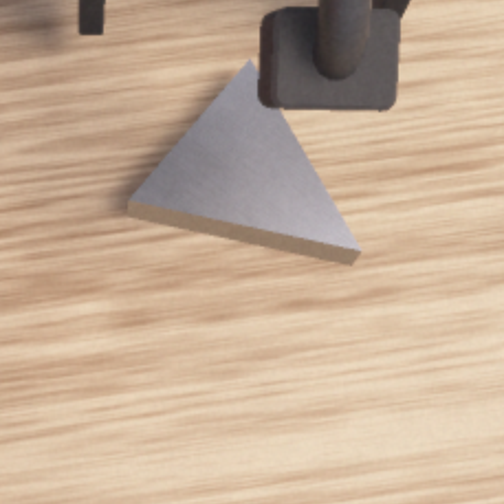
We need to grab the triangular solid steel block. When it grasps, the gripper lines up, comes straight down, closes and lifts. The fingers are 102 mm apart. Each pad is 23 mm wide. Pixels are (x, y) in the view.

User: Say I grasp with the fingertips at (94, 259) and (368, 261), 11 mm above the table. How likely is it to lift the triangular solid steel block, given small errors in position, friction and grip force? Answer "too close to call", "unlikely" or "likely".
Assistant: too close to call
